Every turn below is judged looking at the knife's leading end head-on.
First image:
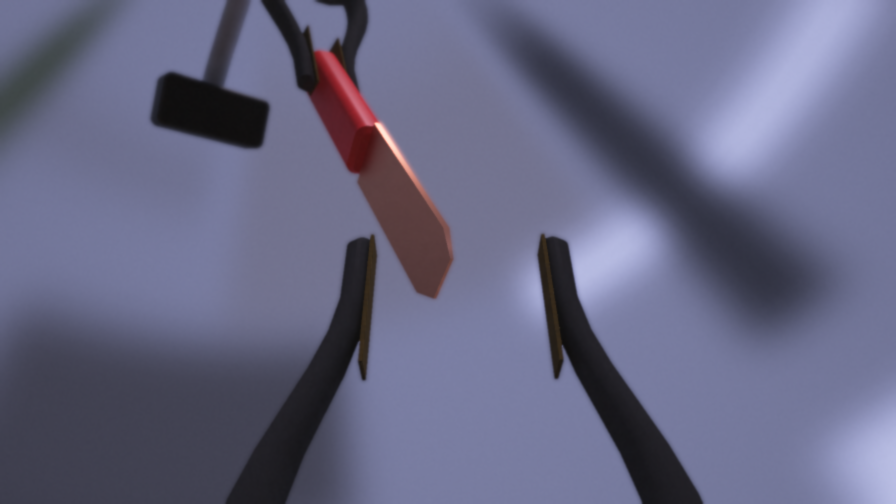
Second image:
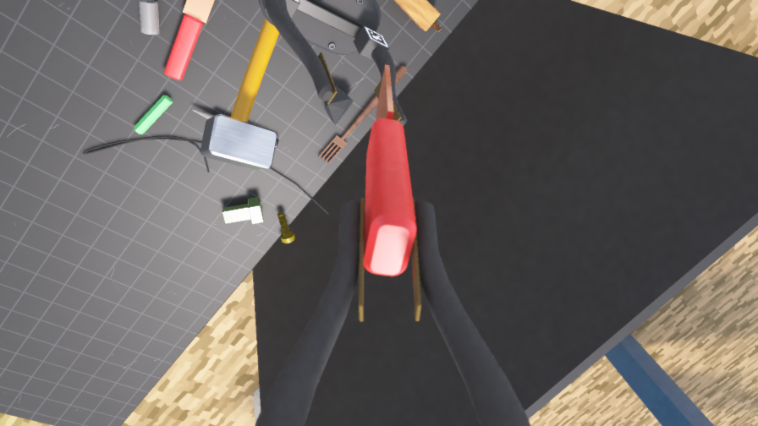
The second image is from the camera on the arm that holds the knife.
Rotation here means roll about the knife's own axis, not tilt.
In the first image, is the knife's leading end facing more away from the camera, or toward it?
Toward
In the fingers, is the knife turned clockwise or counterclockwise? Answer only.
Counterclockwise
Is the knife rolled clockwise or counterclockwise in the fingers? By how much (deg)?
10° counterclockwise
